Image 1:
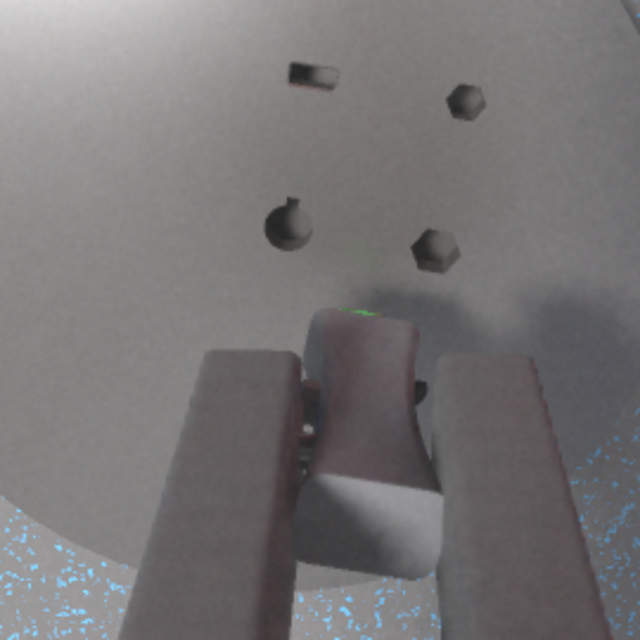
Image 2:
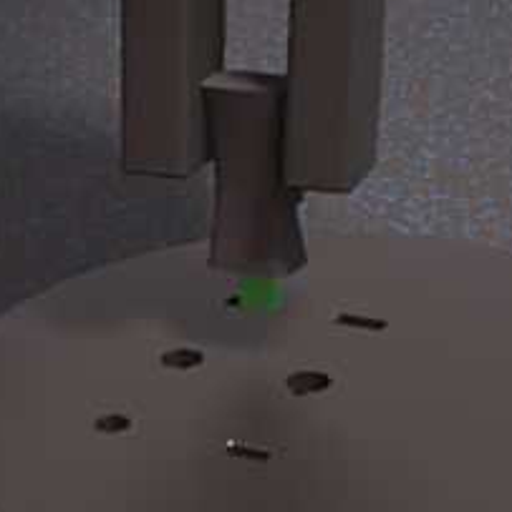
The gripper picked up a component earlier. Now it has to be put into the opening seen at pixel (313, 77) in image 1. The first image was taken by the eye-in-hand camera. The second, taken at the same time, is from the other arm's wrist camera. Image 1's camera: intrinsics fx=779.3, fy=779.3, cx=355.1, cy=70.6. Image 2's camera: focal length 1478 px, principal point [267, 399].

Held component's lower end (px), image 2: [259, 306]
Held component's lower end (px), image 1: [359, 318]
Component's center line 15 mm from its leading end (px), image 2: [254, 189]

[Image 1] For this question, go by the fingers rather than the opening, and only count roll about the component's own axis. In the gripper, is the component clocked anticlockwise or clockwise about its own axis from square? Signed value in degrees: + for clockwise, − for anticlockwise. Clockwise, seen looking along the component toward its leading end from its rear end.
+12

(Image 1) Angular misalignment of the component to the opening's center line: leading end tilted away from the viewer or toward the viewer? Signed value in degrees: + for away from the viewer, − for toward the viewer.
-2

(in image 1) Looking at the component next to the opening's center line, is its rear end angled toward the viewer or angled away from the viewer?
Away
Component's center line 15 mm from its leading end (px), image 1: [363, 409]
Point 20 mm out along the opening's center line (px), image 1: [300, 127]
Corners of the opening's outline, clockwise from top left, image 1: [291, 63], [338, 71], [335, 91], [287, 83]
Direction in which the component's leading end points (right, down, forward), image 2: [0.03, 0.89, 0.44]
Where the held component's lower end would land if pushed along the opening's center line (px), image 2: [260, 346]

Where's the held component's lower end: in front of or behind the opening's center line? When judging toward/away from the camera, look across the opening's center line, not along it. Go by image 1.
Behind

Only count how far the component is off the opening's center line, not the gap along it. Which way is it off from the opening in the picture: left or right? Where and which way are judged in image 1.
Right

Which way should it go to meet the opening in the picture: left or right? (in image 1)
Left
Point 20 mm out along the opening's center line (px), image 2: [240, 284]
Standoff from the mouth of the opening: 0.55 cm
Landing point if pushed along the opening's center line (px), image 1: [359, 293]
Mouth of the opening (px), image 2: [246, 451]
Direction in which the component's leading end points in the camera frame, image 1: [-0.02, -0.23, 0.97]
